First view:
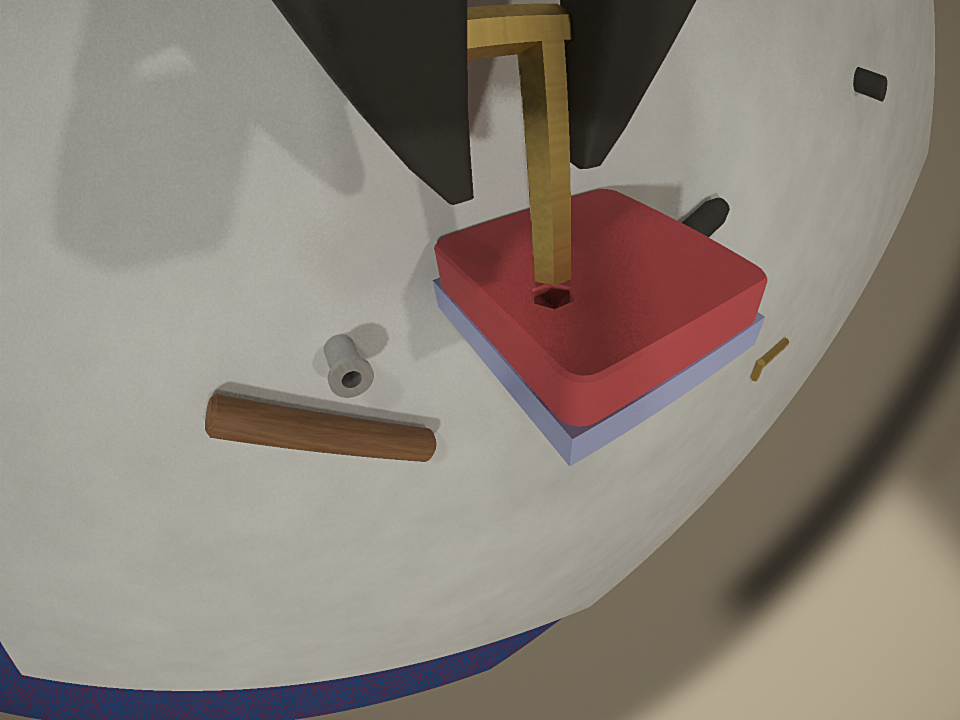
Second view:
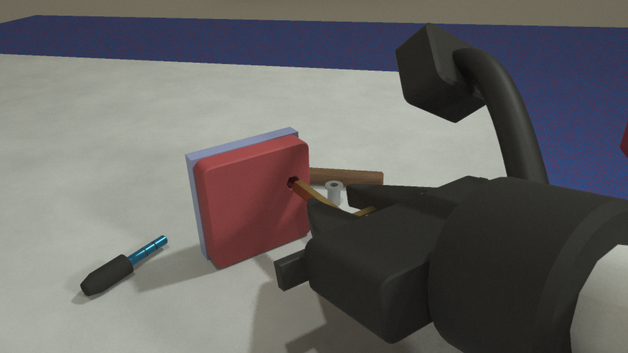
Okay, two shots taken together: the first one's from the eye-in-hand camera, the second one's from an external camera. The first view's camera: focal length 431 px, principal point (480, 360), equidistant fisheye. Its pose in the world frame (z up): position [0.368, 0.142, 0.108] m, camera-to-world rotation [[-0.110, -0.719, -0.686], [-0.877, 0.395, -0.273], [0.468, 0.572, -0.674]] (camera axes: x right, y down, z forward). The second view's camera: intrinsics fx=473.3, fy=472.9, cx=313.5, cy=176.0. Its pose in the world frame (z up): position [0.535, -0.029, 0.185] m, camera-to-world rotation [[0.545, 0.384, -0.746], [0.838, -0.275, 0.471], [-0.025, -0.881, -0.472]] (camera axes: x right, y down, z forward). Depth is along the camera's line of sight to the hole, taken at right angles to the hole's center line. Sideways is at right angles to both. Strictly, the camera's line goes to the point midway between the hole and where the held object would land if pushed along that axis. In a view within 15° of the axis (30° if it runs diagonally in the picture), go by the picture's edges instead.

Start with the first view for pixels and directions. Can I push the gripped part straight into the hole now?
Yes. It's lined up and straight, so slide it straight in.
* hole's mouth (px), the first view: (552, 295)
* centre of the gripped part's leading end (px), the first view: (552, 276)
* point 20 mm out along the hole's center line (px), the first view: (550, 213)
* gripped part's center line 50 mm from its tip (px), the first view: (538, 33)
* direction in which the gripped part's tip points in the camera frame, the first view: [0.12, 0.71, 0.69]
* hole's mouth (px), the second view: (293, 182)
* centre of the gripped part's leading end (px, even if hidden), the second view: (297, 185)
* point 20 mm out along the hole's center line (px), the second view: (310, 196)
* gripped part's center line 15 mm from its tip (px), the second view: (310, 196)
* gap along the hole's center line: 5.0 mm
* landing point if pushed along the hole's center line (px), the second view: (293, 182)
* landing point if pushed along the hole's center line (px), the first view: (552, 295)
